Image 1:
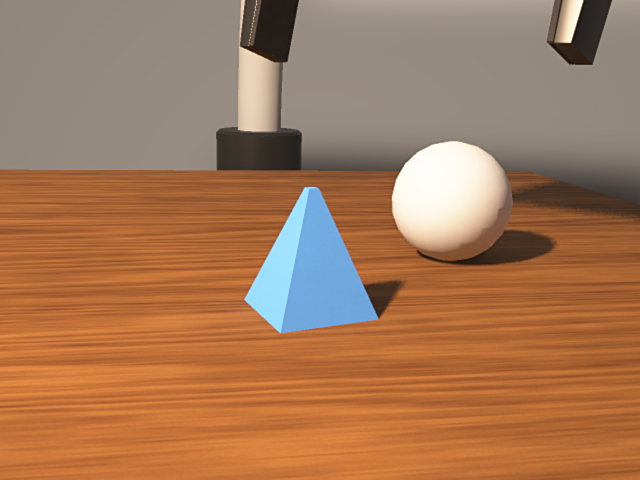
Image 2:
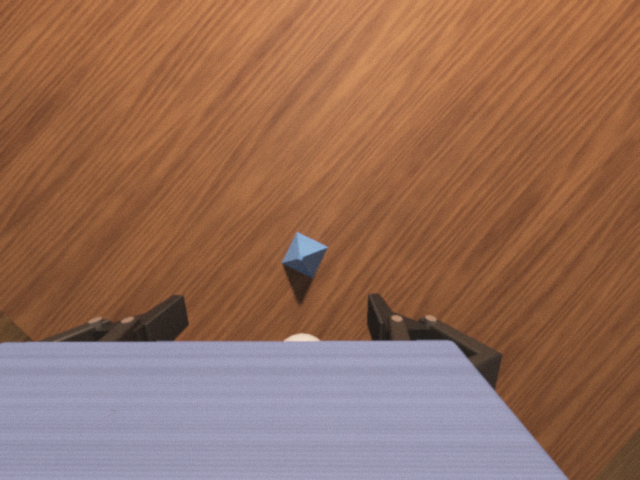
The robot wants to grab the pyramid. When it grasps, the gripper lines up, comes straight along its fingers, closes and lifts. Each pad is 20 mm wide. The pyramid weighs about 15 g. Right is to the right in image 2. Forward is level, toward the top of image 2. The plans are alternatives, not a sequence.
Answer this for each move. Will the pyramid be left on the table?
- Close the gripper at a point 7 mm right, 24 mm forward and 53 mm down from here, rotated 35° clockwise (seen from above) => No.
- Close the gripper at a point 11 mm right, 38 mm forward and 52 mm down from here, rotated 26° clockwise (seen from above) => No.
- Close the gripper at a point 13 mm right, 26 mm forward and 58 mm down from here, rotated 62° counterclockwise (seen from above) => No.
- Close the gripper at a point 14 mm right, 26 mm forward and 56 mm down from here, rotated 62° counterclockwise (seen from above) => No.
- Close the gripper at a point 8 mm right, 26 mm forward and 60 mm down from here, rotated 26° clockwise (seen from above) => No.
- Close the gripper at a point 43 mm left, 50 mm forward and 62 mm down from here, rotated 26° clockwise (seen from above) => Yes.
